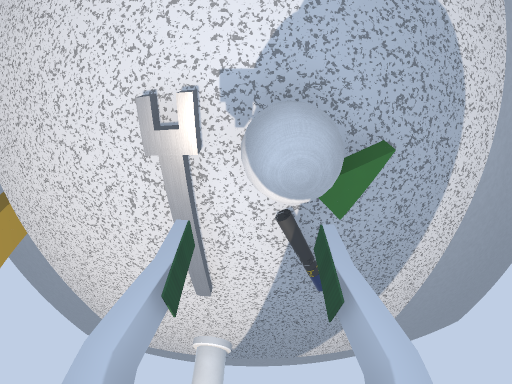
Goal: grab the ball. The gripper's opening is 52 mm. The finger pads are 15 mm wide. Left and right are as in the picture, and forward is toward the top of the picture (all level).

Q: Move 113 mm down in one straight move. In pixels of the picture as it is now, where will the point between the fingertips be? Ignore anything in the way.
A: (257, 140)

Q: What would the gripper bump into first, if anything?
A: The ball
